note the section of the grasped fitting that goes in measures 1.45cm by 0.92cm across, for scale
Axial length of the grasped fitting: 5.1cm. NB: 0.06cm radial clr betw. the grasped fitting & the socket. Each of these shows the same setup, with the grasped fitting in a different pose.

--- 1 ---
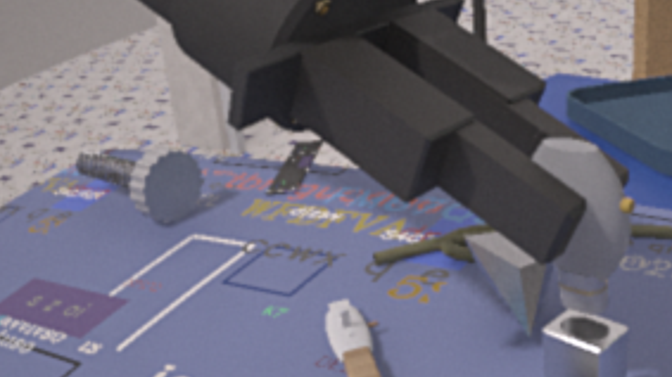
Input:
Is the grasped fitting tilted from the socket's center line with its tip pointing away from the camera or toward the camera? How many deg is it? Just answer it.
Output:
5° away

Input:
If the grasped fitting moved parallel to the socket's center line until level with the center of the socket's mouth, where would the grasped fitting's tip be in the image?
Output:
(585, 323)

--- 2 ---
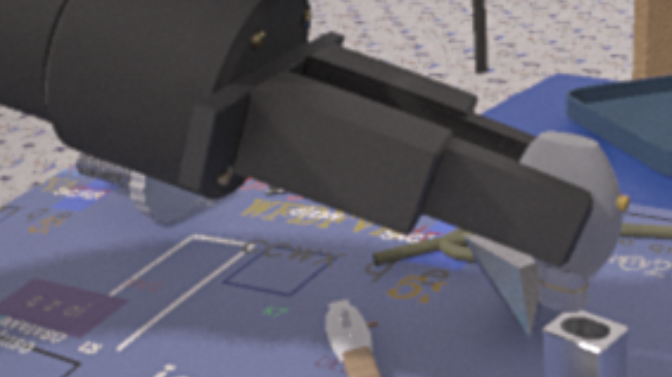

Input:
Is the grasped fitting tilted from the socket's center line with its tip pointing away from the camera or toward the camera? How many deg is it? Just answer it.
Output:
4° away

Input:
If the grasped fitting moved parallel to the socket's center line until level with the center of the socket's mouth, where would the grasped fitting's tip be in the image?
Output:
(563, 326)
